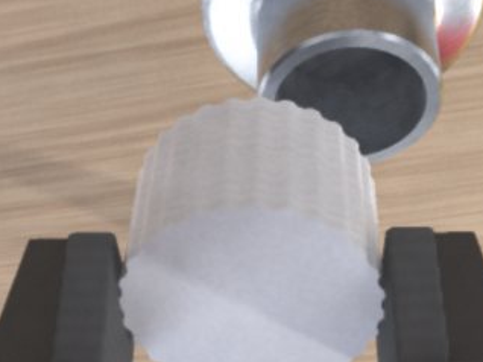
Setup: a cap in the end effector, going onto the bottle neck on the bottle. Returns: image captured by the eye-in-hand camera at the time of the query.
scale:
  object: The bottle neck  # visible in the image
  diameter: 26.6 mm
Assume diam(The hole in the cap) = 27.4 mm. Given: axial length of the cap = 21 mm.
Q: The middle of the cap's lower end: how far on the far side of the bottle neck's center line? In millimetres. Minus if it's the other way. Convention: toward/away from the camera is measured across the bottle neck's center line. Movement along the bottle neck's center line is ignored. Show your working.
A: Leading end at (256, 198), bottle neck at (349, 106)
Gap along the axis ≈ 15.5 mm
Pushed straight on, it lands at (256, 114)
Its miss has a component of 3.9 px away from the camera
Scale that way ≈ 5.02 px/mm
Offset = 3.9 / 5.02 = 0.8 mm
Answer: 0.8
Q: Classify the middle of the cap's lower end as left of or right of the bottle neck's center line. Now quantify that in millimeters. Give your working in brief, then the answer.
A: Leading end at (256, 198), bottle neck at (349, 106)
Gap along the axis ≈ 15.5 mm
Pushed straight on, it lands at (256, 114)
Its miss has a component of 94.0 px left
Scale that way ≈ 6.99 px/mm
Offset = 94.0 / 6.99 = 13.4 mm
Answer: Left, 13.4 mm
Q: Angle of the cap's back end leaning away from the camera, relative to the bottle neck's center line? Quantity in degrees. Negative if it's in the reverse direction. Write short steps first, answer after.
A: Leading end at (256, 198)
20 mm back along its center line: (251, 304)
If it were straight, that would be at (255, 324)
The difference has a component of 17.5 px toward the camera
At about 4.41 px/mm, that's 17.5 / 4.41 = 4.0 mm
Its back end leans asin(4.0 / 20) = 12° that way, so its leading end points away from the camera
Answer: -12
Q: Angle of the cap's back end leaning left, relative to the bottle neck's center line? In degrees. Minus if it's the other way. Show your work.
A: Leading end at (256, 198)
20 mm back along its center line: (251, 304)
If it were straight, that would be at (255, 324)
The difference has a component of 2.1 px left
At about 8.17 px/mm, that's 2.1 / 8.17 = 0.3 mm
Its back end leans asin(0.3 / 20) = 1° that way, so its leading end points right
Answer: 1
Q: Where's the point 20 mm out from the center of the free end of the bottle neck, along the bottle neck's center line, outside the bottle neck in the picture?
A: (357, 217)
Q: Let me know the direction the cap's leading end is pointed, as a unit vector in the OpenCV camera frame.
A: [0.02, -0.73, 0.69]
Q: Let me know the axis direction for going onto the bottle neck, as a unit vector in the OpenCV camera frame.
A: [0.00, -0.85, 0.53]
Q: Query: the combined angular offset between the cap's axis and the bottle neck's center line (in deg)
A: 11°
